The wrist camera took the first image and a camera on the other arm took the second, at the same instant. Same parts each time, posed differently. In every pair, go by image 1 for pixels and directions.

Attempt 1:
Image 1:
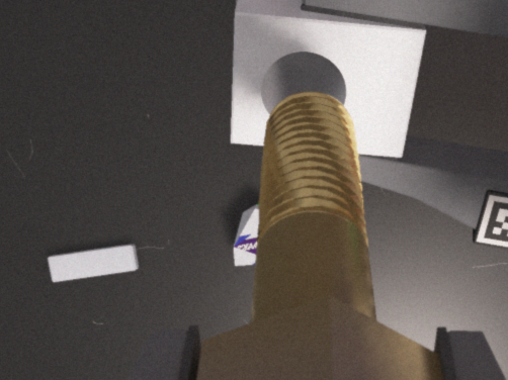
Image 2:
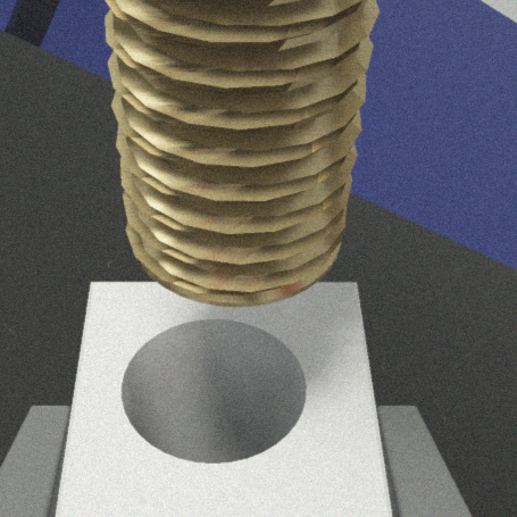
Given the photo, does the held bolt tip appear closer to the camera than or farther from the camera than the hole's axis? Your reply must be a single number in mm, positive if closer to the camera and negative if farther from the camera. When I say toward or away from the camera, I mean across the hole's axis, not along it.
2.1
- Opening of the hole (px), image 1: (303, 92)
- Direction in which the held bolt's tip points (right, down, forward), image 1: [-0.02, -0.62, 0.78]

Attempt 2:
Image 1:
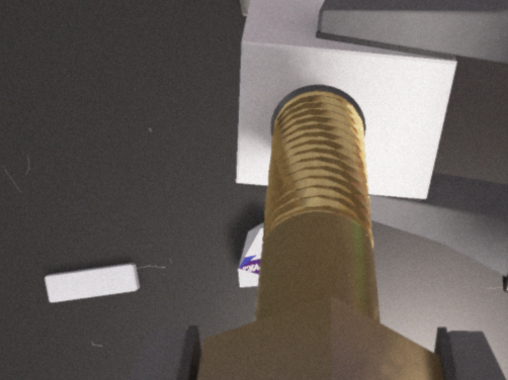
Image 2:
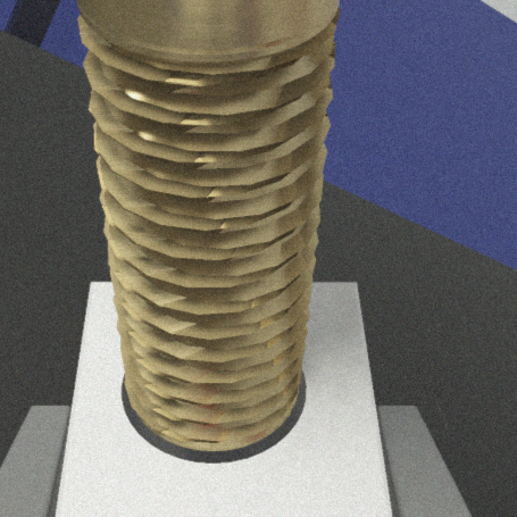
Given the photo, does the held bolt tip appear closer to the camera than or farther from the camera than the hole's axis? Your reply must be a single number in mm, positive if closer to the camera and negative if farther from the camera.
0.0
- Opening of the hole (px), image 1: (318, 129)
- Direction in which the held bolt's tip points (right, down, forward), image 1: [0.00, -0.62, 0.78]

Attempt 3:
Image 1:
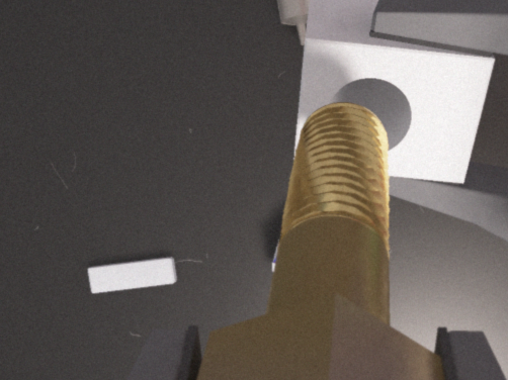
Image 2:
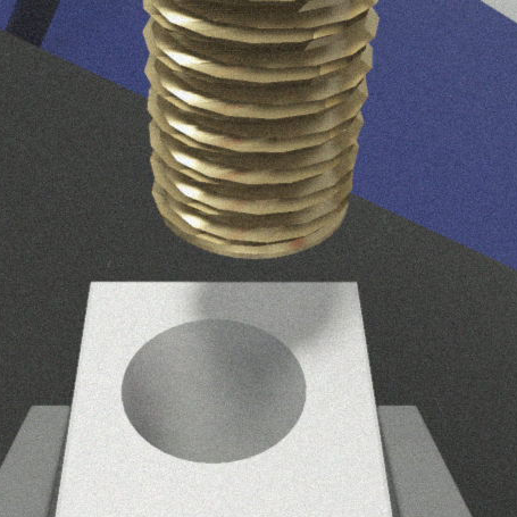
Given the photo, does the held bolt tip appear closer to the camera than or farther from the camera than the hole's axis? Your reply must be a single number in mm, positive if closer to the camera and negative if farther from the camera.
4.9
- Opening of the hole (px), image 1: (369, 118)
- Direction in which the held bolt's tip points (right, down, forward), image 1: [0.07, -0.59, 0.80]

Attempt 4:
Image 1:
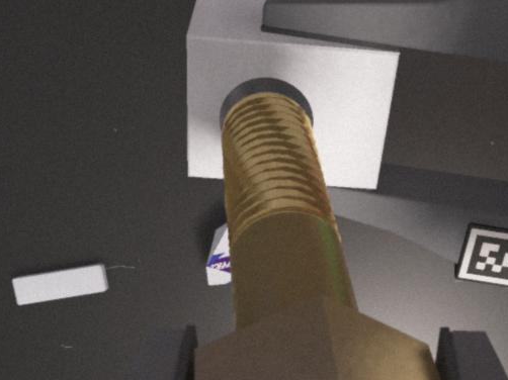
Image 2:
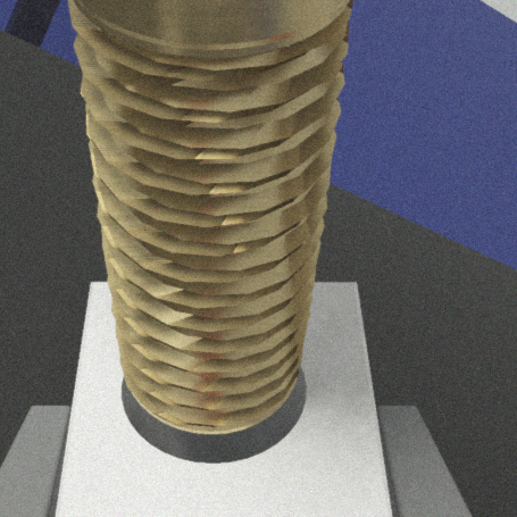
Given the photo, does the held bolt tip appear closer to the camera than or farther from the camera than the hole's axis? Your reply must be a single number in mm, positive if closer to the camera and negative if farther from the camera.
-0.2
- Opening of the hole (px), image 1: (266, 121)
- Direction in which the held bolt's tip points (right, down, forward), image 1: [-0.13, -0.62, 0.78]

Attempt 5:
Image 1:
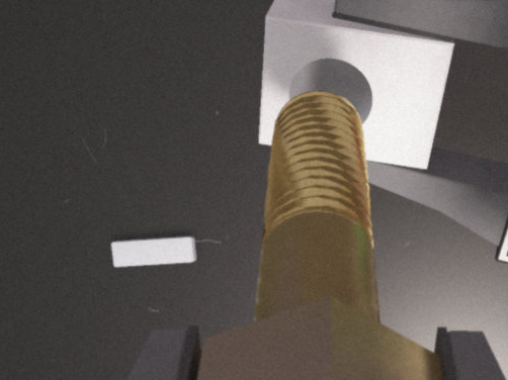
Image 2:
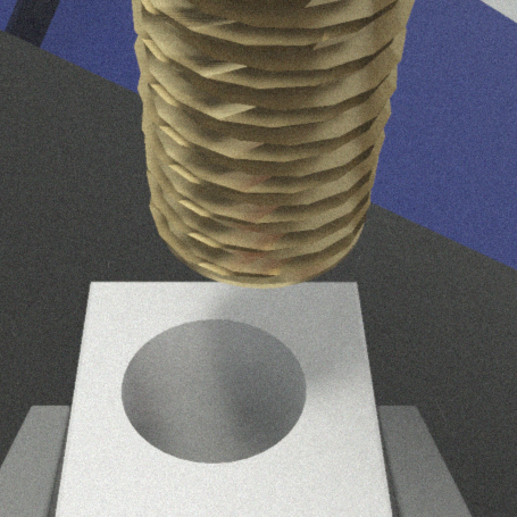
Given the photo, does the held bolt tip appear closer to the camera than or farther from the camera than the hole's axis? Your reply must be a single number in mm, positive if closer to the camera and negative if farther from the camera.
4.3
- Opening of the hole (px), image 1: (330, 98)
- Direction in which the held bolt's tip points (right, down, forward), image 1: [0.00, -0.62, 0.78]

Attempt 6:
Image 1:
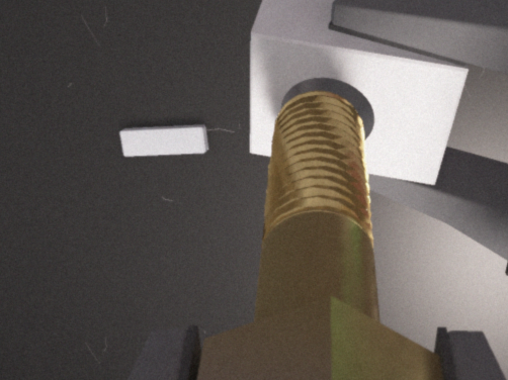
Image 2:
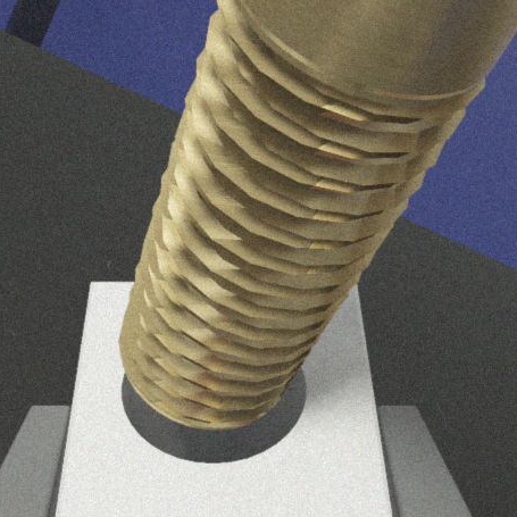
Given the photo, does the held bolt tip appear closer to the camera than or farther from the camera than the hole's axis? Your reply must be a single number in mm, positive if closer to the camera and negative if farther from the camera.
-1.2
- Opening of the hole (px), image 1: (327, 116)
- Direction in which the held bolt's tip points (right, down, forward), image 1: [0.00, -0.62, 0.78]
